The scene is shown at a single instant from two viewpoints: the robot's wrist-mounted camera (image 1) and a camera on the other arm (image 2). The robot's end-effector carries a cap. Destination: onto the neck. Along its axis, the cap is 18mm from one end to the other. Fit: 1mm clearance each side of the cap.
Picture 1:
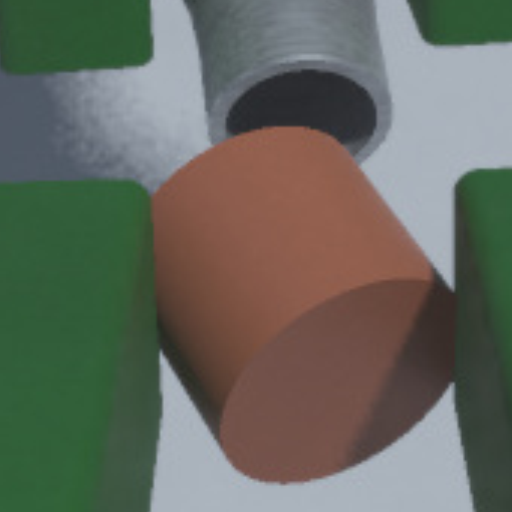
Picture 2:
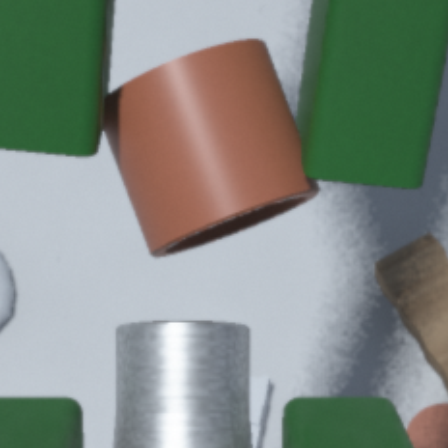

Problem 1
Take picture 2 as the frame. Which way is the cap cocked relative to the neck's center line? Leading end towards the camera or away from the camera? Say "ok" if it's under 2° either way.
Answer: away

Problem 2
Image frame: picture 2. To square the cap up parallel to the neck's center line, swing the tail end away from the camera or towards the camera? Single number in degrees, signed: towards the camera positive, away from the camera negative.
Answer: -4

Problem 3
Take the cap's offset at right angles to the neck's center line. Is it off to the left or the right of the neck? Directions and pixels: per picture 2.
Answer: right

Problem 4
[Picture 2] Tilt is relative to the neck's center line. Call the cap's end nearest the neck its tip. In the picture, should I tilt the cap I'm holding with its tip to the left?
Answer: Yes

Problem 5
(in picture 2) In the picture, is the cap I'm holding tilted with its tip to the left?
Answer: No

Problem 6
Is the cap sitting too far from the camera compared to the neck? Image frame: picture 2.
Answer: No

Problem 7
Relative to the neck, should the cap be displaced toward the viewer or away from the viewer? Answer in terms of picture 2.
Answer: Away from the viewer
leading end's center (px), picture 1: [240, 228]
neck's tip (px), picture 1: [301, 124]
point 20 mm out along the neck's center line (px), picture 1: [330, 316]
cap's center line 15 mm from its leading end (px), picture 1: [330, 360]
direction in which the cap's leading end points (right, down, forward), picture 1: [-0.45, -0.64, 0.62]
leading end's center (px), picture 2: [236, 225]
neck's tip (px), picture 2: [182, 326]
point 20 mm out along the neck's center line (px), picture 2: [182, 150]
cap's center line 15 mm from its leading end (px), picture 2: [188, 99]
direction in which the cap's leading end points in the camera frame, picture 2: [0.35, 0.93, 0.03]
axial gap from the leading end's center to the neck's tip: 11.3 mm
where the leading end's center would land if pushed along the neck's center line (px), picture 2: [236, 326]
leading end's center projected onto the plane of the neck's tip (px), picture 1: [227, 122]
